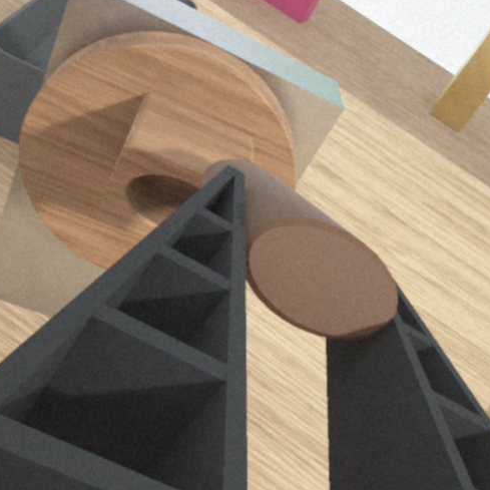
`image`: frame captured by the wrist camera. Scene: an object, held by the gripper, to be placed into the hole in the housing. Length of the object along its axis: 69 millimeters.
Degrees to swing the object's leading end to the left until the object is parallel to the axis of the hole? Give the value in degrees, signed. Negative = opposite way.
-7
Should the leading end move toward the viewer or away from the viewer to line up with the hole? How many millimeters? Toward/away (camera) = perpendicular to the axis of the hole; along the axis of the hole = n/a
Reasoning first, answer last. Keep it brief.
Leading end at [249, 196], hole at [173, 206]
Gap along the axis ≈ 11.7 mm
Pushed straight in, it lands at [250, 173]
Its miss has a component of 43.0 px toward the viewer
Scale that way ≈ 2.97 px/mm
Offset = 43.0 / 2.97 = 14.5 mm
So: Away, 14.5 mm
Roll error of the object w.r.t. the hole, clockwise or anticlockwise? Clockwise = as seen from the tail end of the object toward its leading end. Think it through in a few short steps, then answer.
Across its leading end, its midline runs from [235, 219] to [264, 173]
Matched to the hole, that would run from [238, 221] to [261, 171]
So it's rolled about 7° clockwise
So: Clockwise
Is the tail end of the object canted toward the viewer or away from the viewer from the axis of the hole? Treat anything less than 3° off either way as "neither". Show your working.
Leading end at [249, 196]
50 mm back along its center line: [294, 248]
If it were straight, that would be at [244, 338]
The difference has a component of 79.5 px toward the viewer
At about 4.01 px/mm, that's 79.5 / 4.01 = 19.8 mm
Its tail end leans asin(19.8 / 50) = 23° that way, so its leading end points away from the viewer
So: Toward
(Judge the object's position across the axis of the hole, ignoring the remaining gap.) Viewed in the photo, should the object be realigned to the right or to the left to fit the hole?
Left
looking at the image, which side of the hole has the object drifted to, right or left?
right
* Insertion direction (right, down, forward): [-0.01, -0.59, 0.81]
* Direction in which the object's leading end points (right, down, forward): [-0.19, -0.23, 0.95]
